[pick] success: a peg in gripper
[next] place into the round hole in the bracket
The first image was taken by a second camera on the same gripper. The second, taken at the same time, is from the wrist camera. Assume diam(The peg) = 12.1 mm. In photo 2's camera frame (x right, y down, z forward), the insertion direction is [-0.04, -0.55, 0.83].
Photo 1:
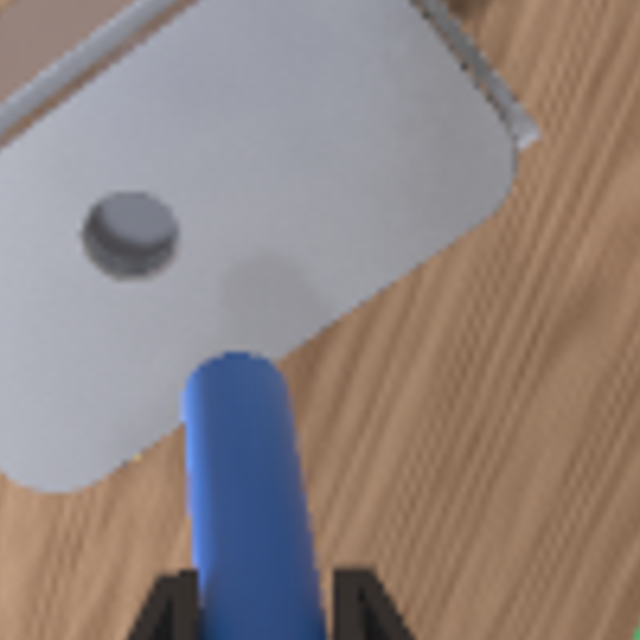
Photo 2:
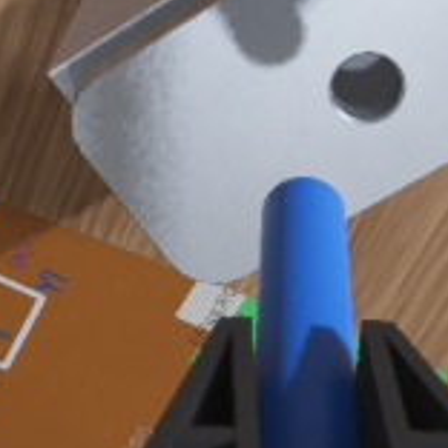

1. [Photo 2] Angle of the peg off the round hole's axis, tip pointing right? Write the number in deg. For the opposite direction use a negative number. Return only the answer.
2.9
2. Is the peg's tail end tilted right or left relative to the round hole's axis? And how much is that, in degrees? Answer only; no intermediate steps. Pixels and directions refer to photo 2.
left, 2.9 degrees
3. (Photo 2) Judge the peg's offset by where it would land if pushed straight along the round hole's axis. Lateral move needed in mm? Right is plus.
13.3 mm
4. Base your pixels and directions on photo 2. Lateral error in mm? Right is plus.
-13.3 mm
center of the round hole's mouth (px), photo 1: [132, 237]
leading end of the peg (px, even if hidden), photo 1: [235, 392]
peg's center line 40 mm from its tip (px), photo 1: [259, 601]
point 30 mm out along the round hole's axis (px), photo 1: [122, 345]
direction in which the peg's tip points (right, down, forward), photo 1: [-0.04, -0.53, 0.85]
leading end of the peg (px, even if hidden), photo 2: [303, 209]
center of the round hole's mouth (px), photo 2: [367, 88]
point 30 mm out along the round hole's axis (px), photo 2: [385, 165]
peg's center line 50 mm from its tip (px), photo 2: [305, 421]
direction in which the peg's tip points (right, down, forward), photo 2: [0.01, -0.56, 0.83]
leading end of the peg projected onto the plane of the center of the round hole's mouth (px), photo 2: [289, 90]
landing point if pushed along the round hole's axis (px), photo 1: [232, 227]
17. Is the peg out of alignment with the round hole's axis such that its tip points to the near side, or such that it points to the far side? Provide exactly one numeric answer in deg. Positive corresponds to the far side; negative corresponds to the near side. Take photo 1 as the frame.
0.6
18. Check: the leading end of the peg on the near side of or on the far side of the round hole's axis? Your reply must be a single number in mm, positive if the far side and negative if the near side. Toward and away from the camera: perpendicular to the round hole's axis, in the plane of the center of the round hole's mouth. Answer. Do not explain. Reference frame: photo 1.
-2.0
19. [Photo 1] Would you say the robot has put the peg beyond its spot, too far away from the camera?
No
